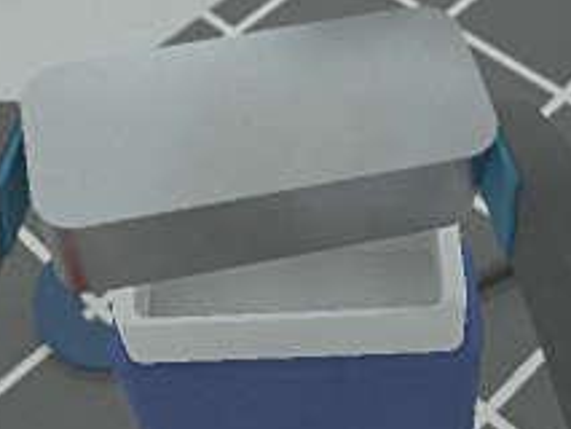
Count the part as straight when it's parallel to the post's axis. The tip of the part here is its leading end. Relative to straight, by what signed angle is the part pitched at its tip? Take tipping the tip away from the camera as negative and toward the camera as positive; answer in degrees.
-7°

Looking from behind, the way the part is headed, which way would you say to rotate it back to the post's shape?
Clockwise.

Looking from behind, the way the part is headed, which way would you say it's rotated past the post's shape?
Counterclockwise.

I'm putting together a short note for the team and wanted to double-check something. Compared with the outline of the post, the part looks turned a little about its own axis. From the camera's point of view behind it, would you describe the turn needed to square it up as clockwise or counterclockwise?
Clockwise

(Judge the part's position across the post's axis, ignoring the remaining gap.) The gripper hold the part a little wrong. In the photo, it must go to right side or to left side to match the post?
Right side

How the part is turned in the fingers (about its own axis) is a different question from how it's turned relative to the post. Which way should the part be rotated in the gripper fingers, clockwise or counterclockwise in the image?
Clockwise

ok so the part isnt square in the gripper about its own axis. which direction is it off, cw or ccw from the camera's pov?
ccw

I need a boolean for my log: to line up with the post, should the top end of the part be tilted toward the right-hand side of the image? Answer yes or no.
no
